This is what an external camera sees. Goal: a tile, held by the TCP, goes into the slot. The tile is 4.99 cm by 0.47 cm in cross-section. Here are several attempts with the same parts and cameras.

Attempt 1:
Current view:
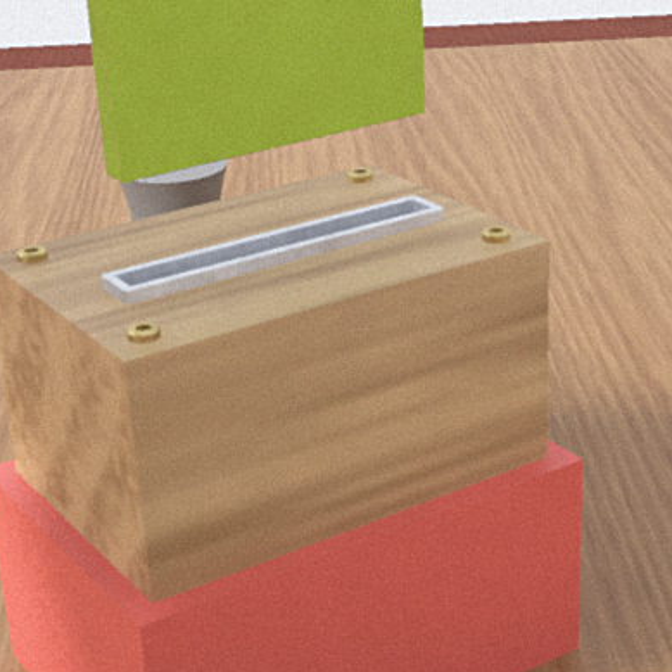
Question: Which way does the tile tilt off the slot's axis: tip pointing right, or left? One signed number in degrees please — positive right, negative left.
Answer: 0
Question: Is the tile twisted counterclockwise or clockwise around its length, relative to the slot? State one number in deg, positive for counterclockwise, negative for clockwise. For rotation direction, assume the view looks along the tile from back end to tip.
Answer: +1
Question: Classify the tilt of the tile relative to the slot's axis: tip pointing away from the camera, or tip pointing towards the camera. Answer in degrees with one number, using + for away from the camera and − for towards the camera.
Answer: 0
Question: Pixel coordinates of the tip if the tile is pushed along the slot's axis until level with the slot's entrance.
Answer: [280, 240]

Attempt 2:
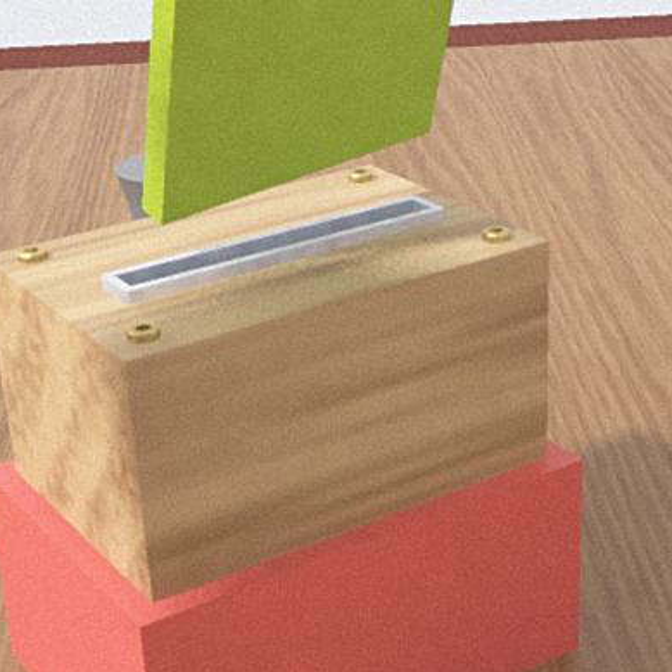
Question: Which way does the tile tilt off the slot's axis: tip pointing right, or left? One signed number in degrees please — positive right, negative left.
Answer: -9
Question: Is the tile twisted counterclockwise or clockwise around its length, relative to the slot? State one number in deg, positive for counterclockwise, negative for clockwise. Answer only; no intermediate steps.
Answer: +7
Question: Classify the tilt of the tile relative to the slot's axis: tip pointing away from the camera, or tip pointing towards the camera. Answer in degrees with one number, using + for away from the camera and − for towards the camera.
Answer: +17
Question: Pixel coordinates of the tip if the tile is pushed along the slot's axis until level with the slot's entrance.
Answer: [296, 221]

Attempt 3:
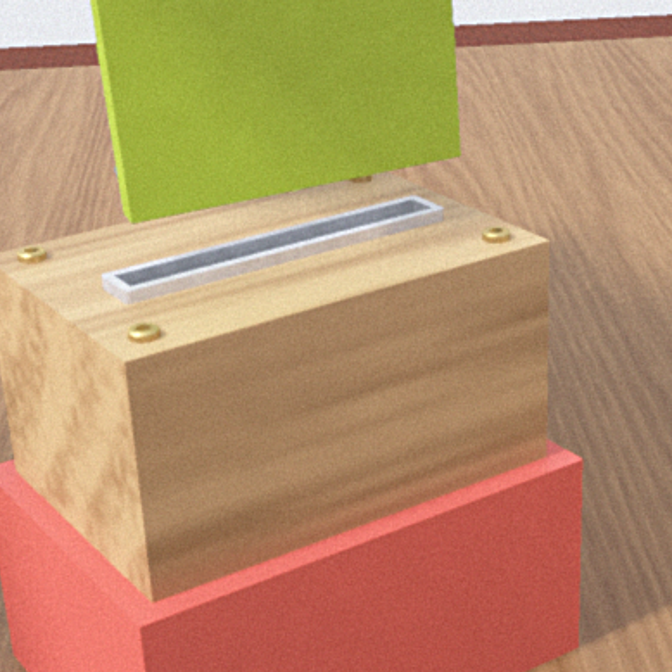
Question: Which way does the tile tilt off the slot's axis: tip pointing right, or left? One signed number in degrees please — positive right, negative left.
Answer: +2
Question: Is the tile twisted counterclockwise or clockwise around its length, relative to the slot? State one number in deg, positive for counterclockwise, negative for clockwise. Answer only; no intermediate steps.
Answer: -12
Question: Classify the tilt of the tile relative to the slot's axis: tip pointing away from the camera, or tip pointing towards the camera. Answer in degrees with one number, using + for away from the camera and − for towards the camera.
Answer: +2
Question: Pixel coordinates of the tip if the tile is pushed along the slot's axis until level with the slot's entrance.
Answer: [299, 235]

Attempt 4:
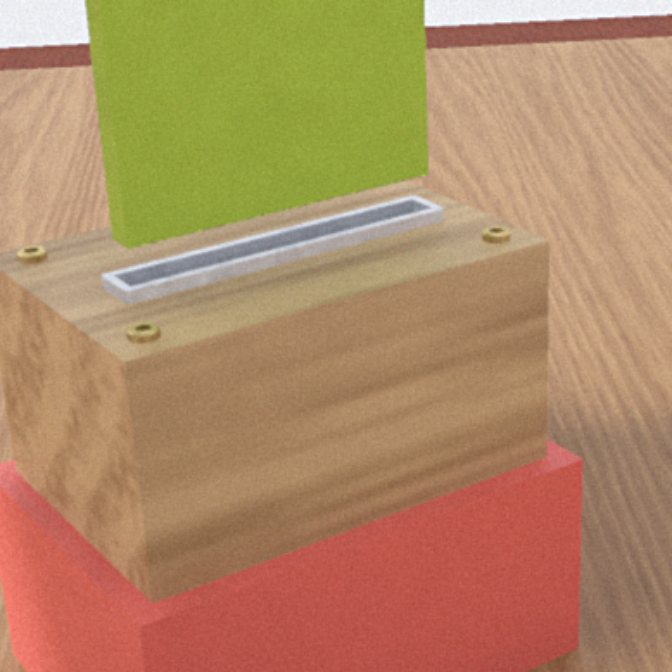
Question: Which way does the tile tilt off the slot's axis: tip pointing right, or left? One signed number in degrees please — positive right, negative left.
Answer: 0
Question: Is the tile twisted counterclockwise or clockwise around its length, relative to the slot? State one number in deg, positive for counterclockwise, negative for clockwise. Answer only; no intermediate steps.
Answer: 0
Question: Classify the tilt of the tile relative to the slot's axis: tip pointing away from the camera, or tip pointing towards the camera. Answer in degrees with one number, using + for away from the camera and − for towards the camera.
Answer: 0
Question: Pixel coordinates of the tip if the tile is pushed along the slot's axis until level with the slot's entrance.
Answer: [280, 240]

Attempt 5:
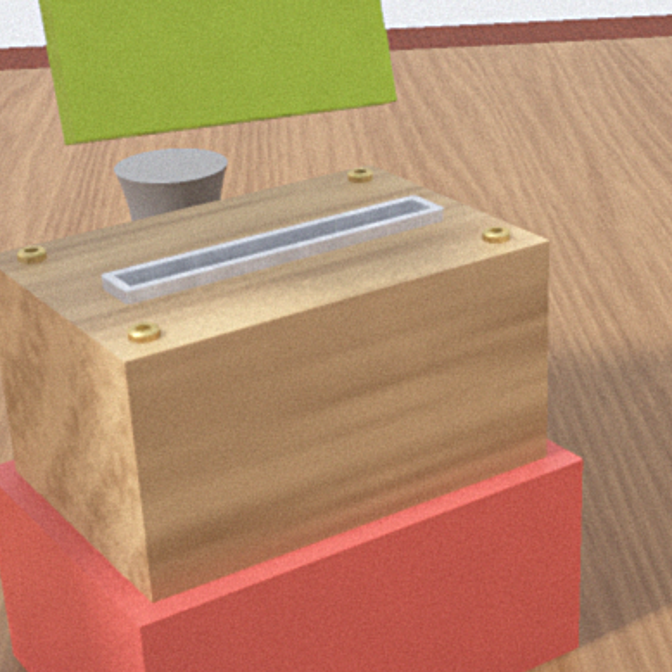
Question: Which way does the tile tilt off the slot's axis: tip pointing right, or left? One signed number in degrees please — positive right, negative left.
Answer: +6
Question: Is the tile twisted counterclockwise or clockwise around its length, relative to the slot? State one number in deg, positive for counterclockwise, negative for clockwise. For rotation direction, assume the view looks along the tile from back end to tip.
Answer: -3
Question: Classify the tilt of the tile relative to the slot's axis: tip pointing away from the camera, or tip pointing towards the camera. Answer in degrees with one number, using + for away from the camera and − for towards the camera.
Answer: -20
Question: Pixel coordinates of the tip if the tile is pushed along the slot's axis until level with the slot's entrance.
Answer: [247, 236]

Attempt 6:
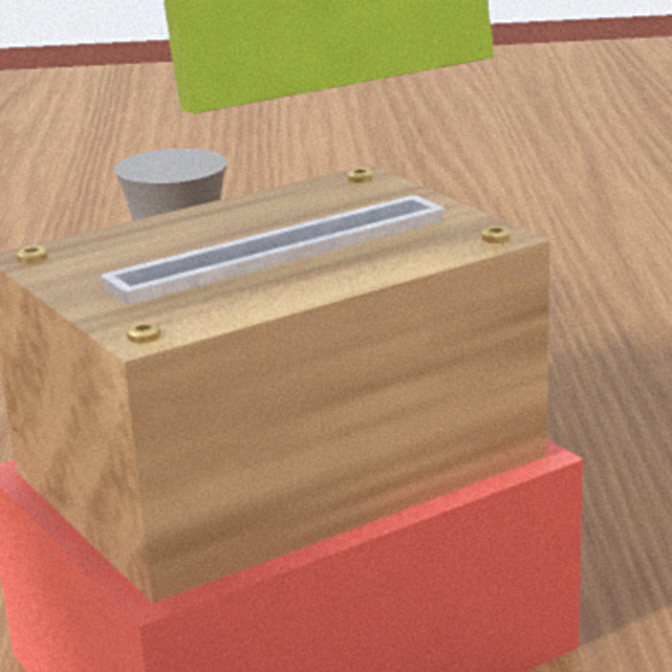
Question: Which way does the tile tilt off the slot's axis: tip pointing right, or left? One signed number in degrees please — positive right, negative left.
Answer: +4
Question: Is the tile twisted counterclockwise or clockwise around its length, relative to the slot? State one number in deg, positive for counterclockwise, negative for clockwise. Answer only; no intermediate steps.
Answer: -6
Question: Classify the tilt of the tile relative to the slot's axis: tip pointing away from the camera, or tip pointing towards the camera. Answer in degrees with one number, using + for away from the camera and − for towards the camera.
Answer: -8
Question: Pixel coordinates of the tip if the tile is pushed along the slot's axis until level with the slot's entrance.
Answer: [348, 202]

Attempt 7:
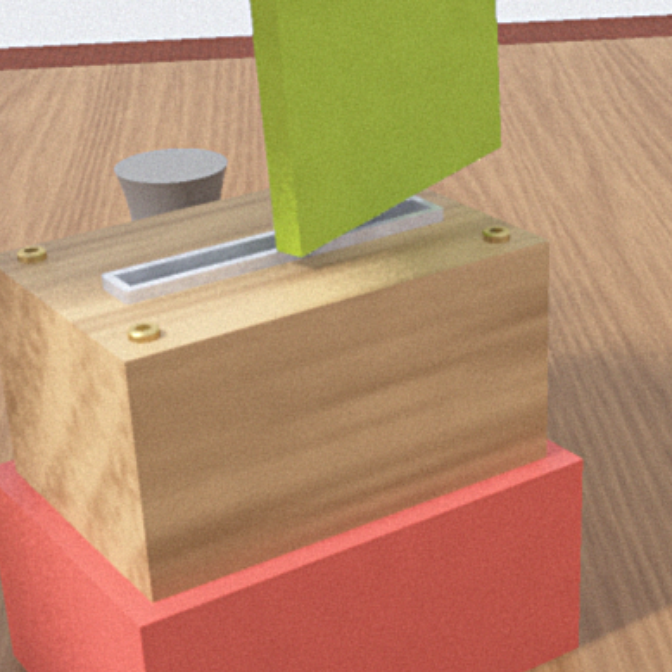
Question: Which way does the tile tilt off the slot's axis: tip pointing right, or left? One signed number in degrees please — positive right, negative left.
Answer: +2
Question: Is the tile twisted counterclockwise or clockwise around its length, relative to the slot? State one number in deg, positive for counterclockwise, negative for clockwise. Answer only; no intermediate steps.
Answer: +18
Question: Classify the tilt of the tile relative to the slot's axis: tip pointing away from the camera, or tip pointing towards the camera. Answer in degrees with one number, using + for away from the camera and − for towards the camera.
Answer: +3
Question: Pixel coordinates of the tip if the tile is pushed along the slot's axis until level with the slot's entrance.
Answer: [396, 208]

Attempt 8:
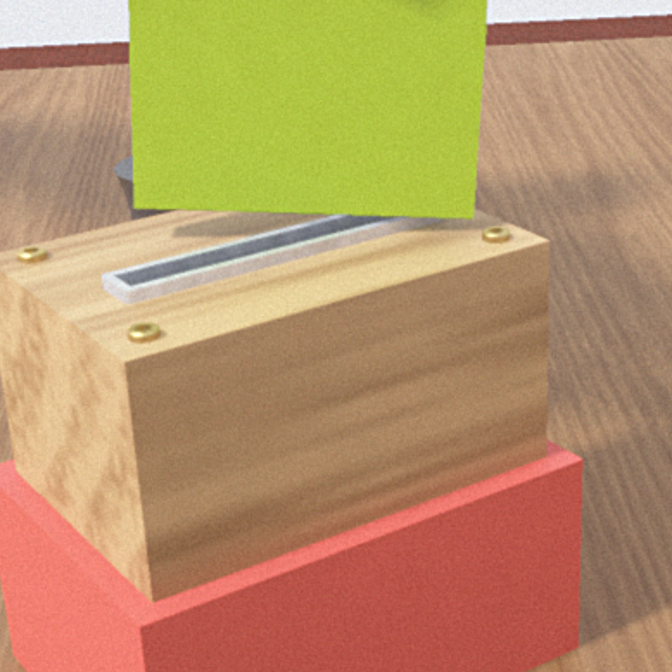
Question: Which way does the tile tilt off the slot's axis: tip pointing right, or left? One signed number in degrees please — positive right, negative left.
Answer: -4
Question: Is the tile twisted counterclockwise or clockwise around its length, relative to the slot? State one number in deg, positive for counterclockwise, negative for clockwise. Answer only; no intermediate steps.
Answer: -33
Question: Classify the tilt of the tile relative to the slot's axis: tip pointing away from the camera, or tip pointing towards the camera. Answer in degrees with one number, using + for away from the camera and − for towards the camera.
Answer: 0
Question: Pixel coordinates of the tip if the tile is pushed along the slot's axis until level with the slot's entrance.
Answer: [305, 222]
